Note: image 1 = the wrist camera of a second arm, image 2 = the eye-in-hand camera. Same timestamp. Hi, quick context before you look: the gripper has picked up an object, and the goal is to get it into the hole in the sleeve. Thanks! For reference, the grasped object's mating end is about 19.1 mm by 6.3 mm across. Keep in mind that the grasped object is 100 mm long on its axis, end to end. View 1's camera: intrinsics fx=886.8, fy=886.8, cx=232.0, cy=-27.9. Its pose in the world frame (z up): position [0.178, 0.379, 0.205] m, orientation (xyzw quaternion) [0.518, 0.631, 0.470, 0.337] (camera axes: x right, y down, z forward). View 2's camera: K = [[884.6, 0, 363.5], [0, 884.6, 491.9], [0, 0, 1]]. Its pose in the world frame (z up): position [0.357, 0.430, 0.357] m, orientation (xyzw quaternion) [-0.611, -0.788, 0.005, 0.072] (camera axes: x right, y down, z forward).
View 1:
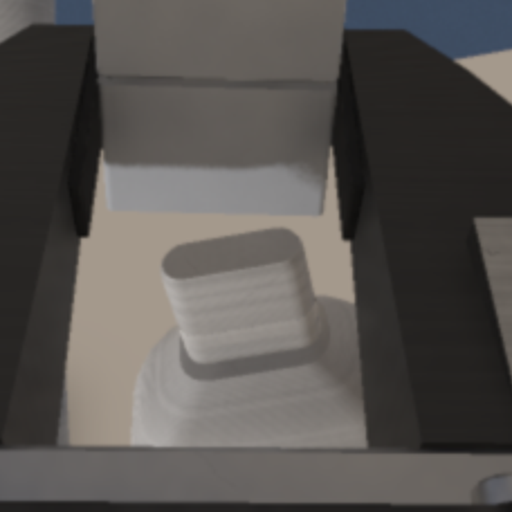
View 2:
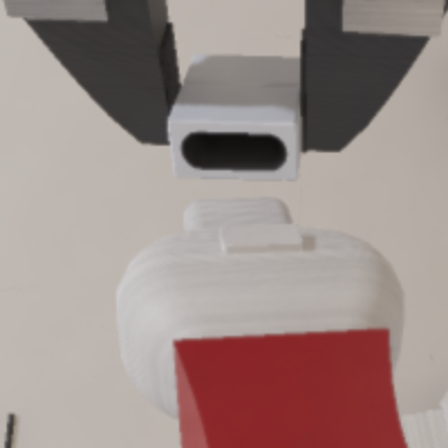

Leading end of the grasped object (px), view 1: (230, 253)
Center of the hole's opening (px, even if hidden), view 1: (216, 179)
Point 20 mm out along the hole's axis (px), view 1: (214, 294)
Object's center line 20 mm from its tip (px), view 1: (257, 349)
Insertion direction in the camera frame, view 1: [0.02, -0.86, -0.52]
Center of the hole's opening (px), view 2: (234, 151)
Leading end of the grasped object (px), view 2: (236, 213)
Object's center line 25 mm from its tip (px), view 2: (254, 287)
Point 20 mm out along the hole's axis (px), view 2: (222, 201)
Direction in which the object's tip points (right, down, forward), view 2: [-0.22, -0.69, 0.69]
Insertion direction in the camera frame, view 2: [0.00, -0.71, 0.71]
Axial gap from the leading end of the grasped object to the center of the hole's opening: 16.8 mm
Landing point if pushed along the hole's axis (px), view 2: (245, 172)
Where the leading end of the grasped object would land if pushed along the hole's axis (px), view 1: (233, 156)

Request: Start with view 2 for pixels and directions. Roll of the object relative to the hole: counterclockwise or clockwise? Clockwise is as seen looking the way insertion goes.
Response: Clockwise

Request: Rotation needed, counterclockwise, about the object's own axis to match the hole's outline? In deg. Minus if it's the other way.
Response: 3.3

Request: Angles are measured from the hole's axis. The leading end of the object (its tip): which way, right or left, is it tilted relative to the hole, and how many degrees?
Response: Left, 12.0°

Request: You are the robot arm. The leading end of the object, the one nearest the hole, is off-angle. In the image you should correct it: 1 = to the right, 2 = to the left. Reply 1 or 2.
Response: 1

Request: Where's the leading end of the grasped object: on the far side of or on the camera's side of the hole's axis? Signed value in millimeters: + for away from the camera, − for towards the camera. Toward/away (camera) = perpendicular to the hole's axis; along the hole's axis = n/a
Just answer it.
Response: 3.3

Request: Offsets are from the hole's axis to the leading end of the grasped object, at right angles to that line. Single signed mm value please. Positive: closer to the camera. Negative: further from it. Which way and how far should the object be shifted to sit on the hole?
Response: 3.3

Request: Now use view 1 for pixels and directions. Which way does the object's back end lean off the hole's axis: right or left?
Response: Right

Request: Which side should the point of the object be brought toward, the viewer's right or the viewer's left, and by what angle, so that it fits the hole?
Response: The viewer's right, 12.4°
